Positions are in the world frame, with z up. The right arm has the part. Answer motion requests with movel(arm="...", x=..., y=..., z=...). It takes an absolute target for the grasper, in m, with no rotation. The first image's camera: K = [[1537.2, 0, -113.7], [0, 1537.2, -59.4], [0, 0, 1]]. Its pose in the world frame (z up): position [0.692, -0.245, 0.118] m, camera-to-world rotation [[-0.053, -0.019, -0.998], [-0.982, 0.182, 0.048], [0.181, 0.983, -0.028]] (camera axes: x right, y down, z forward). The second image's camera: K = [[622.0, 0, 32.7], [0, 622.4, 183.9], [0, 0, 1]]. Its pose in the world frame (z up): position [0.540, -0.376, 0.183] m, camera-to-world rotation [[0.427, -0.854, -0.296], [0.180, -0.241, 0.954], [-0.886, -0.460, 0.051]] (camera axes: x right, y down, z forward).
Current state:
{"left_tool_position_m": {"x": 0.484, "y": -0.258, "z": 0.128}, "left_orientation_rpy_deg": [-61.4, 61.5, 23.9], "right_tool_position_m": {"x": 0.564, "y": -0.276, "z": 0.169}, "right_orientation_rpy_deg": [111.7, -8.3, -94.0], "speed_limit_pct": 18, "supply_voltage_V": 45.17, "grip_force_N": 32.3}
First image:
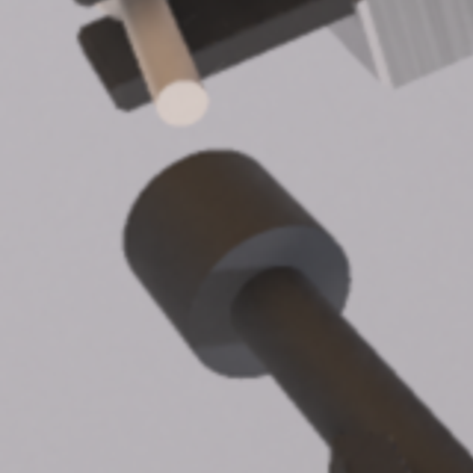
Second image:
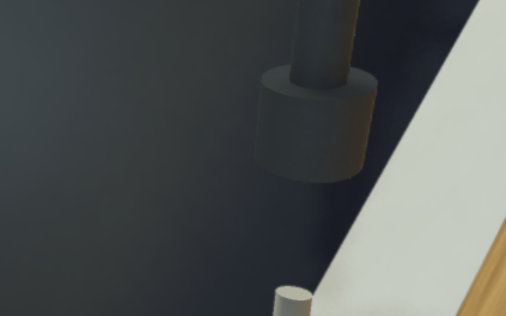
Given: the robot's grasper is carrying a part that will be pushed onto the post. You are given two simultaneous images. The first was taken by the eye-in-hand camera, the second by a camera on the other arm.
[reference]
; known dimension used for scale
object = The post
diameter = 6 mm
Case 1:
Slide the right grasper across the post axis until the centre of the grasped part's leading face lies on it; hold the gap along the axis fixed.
movel(arm="right", x=0.564, y=-0.279, z=0.169)
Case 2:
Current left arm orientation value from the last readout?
[-61.4, 61.5, 23.9]
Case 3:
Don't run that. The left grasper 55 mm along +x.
movel(arm="left", x=0.539, y=-0.258, z=0.128)
